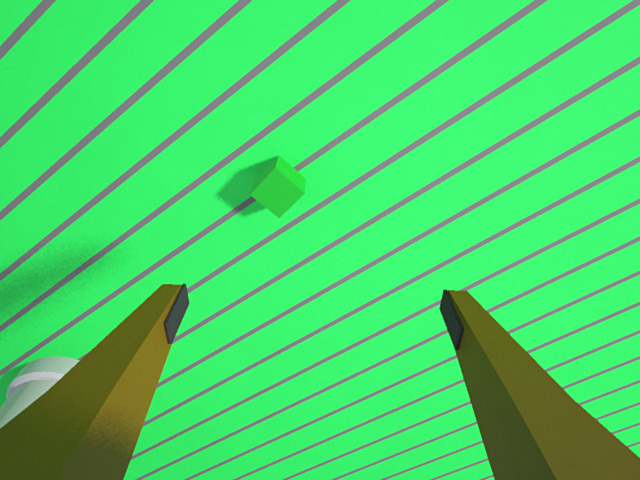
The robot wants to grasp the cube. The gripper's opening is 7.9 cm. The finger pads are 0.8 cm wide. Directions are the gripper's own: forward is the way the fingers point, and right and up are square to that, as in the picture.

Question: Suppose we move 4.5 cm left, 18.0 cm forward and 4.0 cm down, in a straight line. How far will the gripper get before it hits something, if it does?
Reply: About 16.4 cm

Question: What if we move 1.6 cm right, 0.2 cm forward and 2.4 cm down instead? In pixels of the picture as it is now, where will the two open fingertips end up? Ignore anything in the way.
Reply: (245, 347) and (473, 351)

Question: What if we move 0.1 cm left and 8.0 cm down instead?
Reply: (212, 449) and (405, 452)

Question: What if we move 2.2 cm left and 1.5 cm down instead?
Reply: (125, 327) and (365, 332)

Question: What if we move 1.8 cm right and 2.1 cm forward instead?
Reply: (254, 258) and (475, 262)

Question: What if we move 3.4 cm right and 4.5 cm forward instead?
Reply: (303, 227) and (496, 231)

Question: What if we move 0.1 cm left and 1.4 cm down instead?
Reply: (191, 326) and (431, 331)
